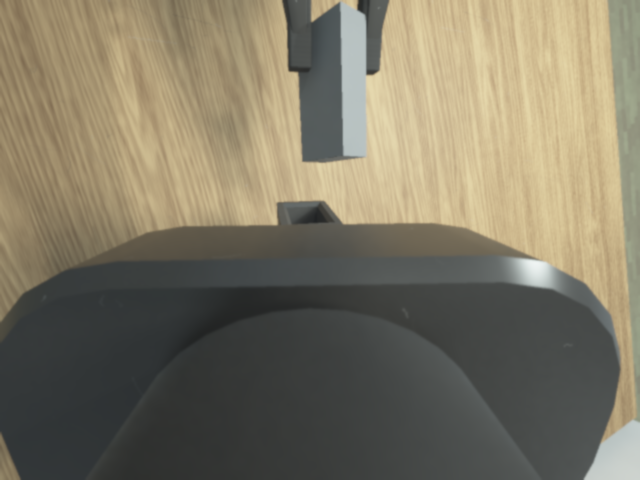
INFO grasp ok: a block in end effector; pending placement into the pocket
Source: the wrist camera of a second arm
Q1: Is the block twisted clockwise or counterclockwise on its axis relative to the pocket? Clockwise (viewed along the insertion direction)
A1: counterclockwise
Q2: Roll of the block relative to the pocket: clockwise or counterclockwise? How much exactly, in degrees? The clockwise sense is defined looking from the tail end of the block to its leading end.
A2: counterclockwise, 31.0°
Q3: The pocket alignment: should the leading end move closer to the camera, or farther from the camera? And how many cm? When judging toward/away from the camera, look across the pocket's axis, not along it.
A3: closer, 1.6 cm
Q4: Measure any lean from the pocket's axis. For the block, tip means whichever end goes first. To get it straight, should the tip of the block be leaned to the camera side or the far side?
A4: Lean it 12.4° to the far side.
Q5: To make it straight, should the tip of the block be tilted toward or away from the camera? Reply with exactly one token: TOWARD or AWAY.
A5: AWAY
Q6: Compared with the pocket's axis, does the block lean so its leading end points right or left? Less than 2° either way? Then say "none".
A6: right
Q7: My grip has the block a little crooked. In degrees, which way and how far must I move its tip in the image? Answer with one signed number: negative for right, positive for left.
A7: 3.2°
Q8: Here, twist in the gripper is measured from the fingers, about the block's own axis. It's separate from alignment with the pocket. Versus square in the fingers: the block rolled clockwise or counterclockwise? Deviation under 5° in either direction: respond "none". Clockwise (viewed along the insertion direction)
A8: counterclockwise
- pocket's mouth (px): (306, 211)
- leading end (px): (332, 159)
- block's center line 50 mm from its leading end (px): (330, 54)
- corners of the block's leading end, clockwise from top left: (302, 162), (343, 155), (366, 157), (324, 163)
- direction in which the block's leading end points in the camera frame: [0.04, 0.98, 0.18]
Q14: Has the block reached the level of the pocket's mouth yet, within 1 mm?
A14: no
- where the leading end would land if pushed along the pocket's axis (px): (331, 203)
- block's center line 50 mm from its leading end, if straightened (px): (337, 45)
